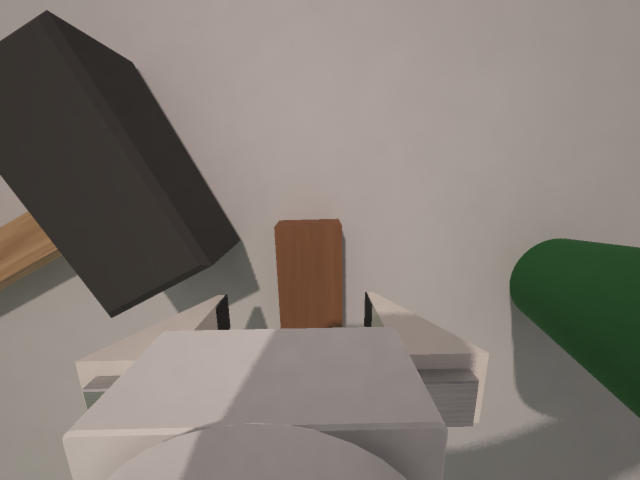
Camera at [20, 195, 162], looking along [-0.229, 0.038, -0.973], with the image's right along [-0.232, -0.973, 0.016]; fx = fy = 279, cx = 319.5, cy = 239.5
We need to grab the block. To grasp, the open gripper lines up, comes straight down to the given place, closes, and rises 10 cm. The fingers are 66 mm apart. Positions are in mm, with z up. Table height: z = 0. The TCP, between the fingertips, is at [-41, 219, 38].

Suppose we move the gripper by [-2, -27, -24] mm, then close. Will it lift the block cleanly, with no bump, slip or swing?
No.

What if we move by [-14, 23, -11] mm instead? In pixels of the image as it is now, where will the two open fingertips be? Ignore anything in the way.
[201, 334] and [324, 332]

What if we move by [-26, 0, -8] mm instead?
[248, 347] and [371, 344]

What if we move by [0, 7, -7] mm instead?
[220, 308] and [349, 305]
